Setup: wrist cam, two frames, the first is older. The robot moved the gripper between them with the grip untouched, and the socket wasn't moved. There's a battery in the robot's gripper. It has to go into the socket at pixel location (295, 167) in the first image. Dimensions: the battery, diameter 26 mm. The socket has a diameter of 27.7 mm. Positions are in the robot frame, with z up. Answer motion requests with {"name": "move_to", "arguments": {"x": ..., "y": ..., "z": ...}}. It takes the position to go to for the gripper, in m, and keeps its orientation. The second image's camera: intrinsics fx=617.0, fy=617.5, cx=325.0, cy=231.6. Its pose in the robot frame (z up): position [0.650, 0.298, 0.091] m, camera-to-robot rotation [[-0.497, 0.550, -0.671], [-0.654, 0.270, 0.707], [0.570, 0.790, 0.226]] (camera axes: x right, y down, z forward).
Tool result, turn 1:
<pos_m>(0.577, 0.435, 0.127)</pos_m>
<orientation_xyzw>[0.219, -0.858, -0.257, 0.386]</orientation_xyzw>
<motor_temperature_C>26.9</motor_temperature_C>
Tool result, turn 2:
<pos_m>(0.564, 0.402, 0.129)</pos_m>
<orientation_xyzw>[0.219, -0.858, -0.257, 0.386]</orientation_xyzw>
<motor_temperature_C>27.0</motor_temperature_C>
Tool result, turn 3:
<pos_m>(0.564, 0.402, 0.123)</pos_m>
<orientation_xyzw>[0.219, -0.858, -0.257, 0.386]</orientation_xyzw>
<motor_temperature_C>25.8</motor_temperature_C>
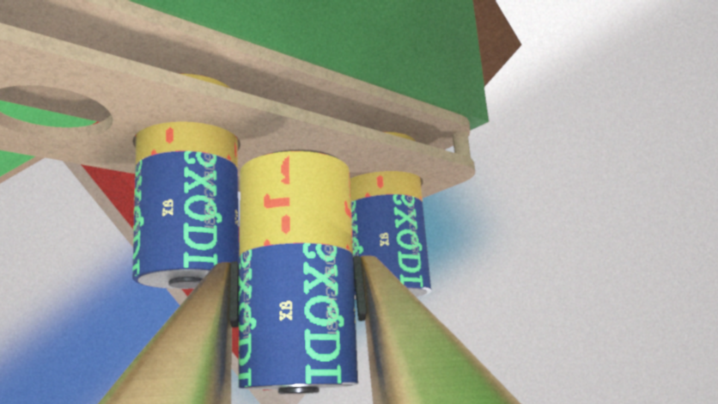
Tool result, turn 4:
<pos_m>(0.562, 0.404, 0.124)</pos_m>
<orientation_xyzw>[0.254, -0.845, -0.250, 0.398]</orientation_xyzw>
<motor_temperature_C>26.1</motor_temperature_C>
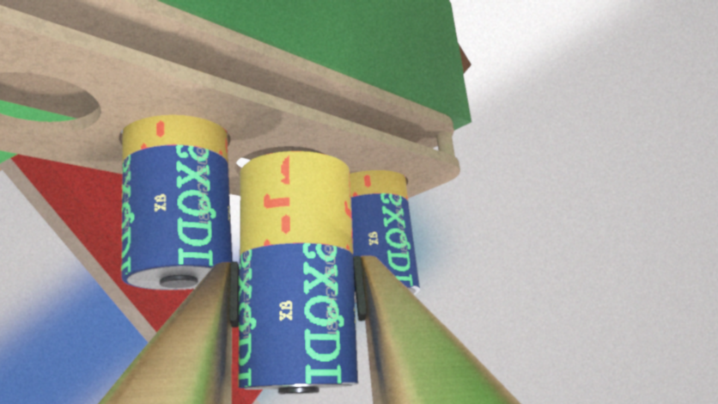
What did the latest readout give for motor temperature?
26.1 C
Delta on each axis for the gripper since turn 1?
(-0.015, -0.031, -0.003)
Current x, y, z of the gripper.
(0.562, 0.404, 0.124)
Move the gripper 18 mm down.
{"name": "move_to", "arguments": {"x": 0.562, "y": 0.404, "z": 0.106}}
